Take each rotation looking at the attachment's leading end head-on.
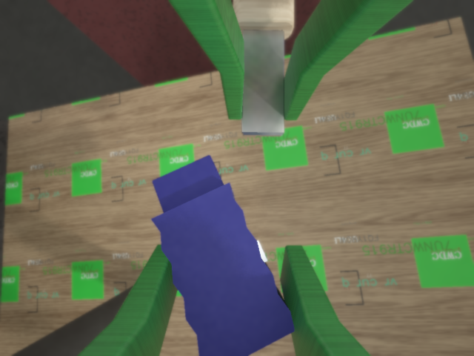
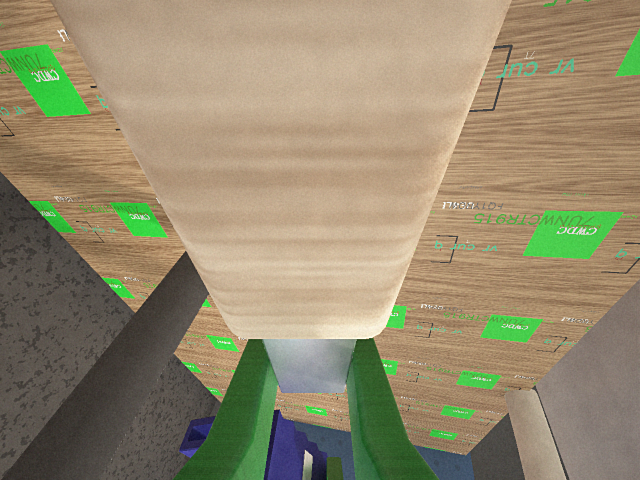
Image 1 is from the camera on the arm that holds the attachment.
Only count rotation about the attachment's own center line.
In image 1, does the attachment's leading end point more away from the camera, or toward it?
Away
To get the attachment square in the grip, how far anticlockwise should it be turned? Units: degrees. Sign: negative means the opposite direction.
3.1
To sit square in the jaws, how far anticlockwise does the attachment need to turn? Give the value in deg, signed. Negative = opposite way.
3.1
